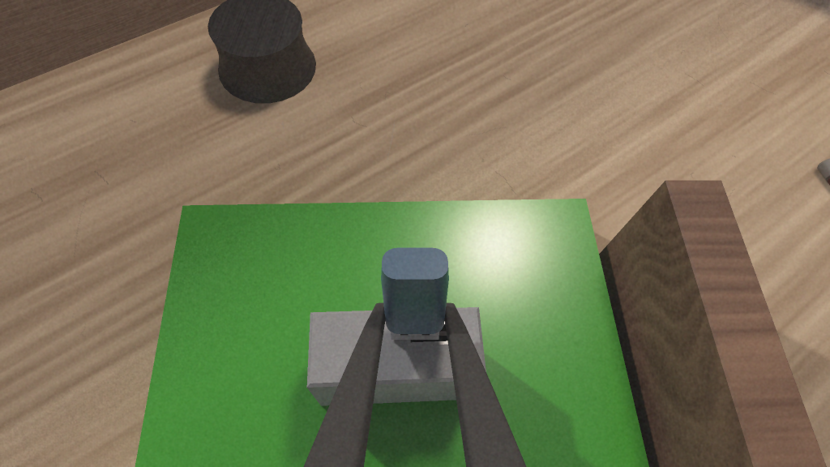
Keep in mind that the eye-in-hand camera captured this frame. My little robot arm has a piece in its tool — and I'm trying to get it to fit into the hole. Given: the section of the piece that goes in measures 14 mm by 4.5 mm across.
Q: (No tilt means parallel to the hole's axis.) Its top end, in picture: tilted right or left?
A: left
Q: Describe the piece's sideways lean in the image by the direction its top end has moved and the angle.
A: Left, 5°
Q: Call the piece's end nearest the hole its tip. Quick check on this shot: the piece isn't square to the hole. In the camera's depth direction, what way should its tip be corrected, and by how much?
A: Away from the camera, 7°
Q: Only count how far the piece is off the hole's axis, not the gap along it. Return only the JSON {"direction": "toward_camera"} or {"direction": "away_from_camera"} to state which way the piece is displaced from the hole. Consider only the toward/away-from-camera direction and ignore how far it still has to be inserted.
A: {"direction": "toward_camera"}
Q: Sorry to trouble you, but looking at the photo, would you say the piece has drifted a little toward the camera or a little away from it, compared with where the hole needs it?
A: toward
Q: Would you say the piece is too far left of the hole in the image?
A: Yes
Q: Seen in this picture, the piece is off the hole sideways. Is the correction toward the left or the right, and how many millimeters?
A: Toward the right, 5.7 mm
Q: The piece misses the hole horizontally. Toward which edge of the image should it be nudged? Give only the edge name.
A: right
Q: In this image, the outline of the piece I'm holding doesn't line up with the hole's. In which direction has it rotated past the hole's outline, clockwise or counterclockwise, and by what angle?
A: Clockwise, 3°.
